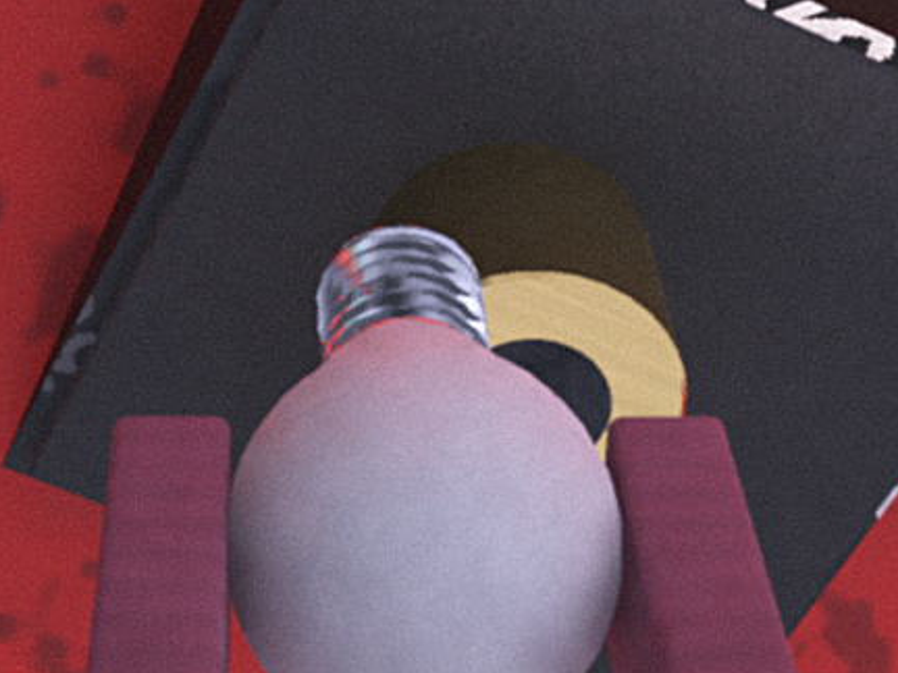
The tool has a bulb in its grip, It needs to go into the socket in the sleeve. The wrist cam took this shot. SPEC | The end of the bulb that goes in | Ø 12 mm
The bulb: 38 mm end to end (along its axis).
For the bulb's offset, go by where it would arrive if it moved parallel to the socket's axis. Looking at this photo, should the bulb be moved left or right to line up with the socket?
It should be moved right.
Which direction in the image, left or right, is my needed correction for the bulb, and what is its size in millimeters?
Right, 9 mm
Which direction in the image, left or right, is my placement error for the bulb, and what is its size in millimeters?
Left, 9 mm
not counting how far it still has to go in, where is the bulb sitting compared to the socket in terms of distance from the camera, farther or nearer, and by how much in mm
nearer, 14 mm
